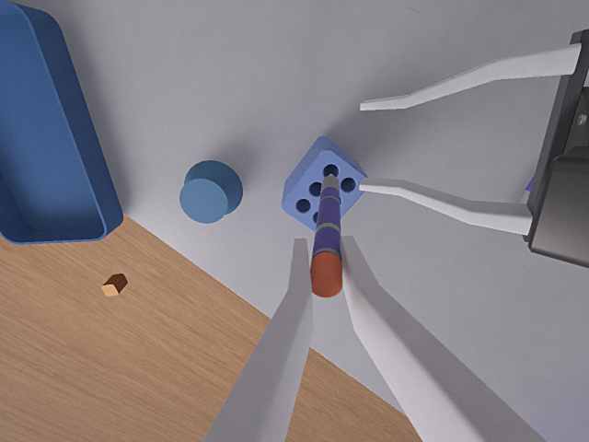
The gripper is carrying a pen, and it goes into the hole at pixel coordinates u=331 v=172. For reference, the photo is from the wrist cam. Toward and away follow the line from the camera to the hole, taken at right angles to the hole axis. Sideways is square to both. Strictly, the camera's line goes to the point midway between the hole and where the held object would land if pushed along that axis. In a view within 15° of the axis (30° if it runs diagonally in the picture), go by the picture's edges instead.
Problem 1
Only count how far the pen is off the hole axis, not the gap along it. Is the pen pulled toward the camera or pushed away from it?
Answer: pulled
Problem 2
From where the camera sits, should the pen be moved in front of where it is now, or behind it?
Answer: behind
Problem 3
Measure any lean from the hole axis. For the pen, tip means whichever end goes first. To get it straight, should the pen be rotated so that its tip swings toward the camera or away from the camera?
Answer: Toward the camera
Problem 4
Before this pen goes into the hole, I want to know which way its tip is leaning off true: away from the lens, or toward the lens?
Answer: Away from the lens
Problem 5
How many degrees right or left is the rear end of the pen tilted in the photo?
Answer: 6° left.
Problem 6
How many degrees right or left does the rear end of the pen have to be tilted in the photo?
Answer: 6° right.
